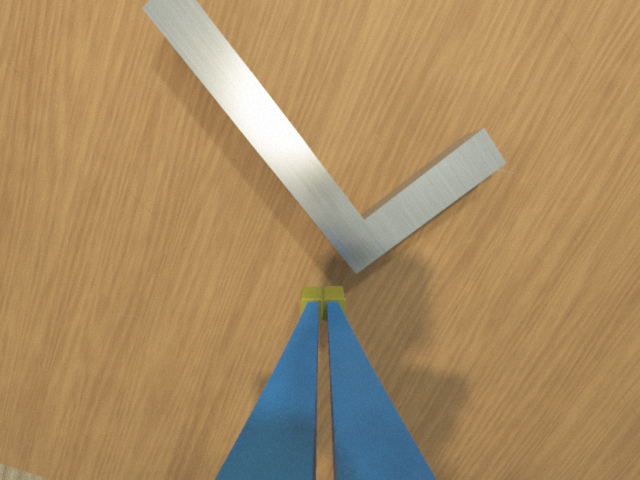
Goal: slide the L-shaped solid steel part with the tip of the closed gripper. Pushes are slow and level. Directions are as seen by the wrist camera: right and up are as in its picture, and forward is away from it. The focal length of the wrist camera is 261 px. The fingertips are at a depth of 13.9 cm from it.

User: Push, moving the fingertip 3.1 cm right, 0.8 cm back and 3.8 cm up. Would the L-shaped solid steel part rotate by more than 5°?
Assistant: Yes

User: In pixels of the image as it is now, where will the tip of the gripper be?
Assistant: (385, 224)
